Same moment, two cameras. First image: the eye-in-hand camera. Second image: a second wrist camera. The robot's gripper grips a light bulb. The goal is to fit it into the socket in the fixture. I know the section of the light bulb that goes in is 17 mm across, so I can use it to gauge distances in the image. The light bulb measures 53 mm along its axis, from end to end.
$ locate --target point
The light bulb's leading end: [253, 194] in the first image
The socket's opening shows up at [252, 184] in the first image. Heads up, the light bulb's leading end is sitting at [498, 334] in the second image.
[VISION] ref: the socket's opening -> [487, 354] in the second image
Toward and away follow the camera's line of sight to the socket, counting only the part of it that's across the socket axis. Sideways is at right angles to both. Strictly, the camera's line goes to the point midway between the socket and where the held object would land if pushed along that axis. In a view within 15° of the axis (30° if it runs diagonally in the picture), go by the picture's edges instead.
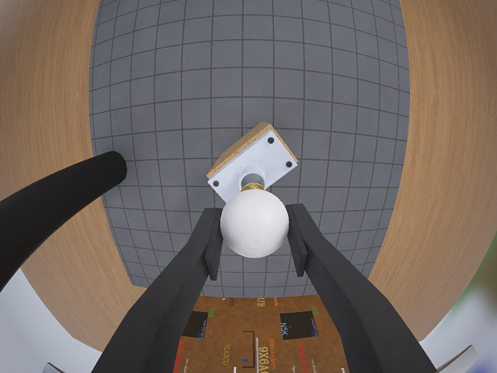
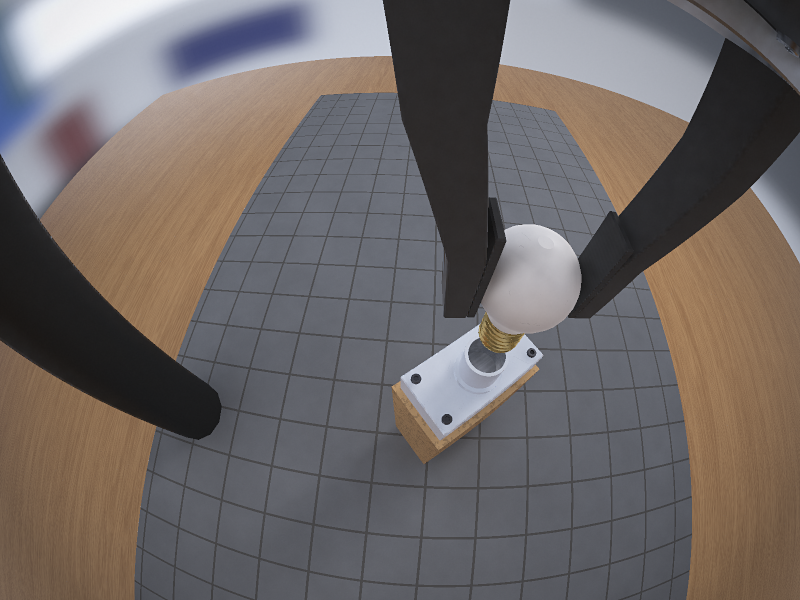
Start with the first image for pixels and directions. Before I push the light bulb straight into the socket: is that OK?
Yes. It's lined up and straight, so guide it straight in.
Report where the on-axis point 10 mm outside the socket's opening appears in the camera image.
[253, 189]
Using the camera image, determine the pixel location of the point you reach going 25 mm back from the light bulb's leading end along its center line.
[254, 212]
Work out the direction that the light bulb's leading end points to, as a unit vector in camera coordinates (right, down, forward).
[0.01, -0.33, 0.94]
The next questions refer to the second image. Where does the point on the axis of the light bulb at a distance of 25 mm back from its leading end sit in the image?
[517, 300]
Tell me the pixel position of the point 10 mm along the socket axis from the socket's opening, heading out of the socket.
[492, 345]
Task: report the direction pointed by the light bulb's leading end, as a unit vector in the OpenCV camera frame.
[0.01, 0.54, 0.84]
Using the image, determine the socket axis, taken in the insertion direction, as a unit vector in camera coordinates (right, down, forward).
[0.01, 0.54, 0.84]
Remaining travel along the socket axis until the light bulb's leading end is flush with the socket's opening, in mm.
19 mm
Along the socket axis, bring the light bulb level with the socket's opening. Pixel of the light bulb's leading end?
[487, 354]
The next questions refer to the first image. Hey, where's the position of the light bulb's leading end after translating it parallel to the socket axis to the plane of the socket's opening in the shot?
[252, 184]
